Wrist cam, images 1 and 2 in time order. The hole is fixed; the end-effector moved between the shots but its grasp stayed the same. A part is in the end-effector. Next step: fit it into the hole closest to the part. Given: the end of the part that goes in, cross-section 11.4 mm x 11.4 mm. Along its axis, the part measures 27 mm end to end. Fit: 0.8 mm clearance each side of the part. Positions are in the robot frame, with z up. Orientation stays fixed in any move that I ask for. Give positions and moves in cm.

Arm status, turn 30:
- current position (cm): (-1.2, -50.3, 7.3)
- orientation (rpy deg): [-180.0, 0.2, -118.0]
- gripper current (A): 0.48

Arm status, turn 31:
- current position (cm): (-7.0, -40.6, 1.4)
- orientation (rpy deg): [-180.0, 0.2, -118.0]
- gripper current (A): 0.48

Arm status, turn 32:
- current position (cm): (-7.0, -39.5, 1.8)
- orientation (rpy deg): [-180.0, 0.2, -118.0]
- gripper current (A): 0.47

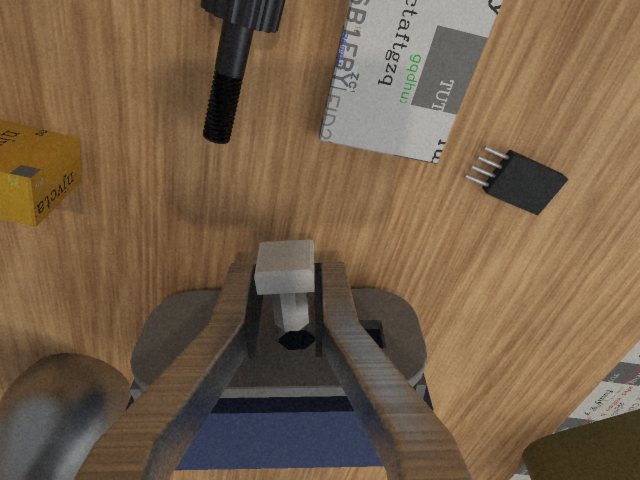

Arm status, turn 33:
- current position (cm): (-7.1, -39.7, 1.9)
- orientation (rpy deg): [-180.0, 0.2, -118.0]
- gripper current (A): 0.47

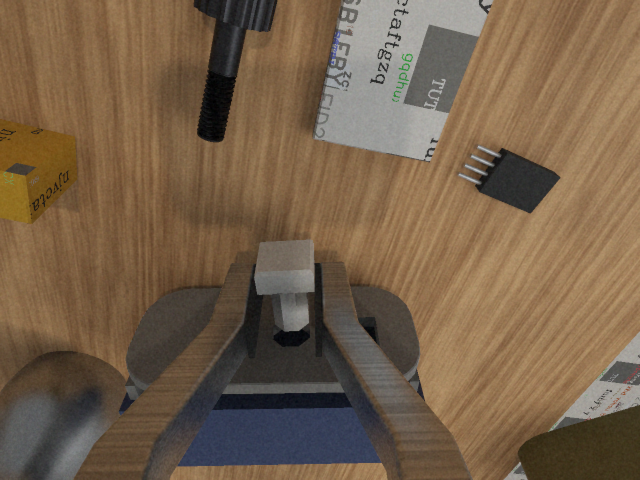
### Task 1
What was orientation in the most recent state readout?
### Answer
[-180.0, 0.2, -118.0]
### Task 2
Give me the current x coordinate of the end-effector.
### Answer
-7.1
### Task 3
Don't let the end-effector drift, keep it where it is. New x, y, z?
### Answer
(-7.1, -39.7, 1.9)
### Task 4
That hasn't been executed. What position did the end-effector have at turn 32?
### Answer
(-7.0, -39.5, 1.8)
